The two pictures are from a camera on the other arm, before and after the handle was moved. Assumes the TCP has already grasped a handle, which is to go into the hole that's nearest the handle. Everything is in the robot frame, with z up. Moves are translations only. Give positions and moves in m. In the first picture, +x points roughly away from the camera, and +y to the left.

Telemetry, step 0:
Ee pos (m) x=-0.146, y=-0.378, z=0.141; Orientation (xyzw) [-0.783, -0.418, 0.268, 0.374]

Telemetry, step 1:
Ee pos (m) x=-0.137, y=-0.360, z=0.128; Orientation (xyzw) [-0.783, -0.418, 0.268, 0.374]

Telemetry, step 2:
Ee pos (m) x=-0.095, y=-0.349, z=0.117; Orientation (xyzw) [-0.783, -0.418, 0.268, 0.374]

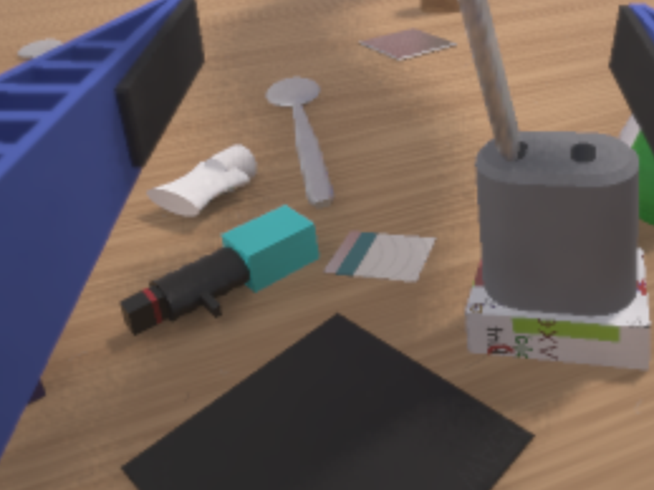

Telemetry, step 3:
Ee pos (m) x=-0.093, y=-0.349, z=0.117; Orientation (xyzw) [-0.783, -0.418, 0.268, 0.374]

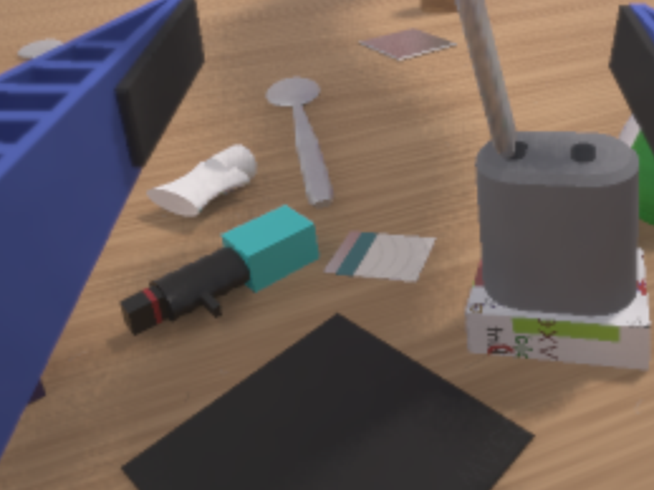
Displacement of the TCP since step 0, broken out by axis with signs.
x=0.053, y=0.029, z=-0.024

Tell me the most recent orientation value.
[-0.783, -0.418, 0.268, 0.374]

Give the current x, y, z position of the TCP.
x=-0.093, y=-0.349, z=0.117
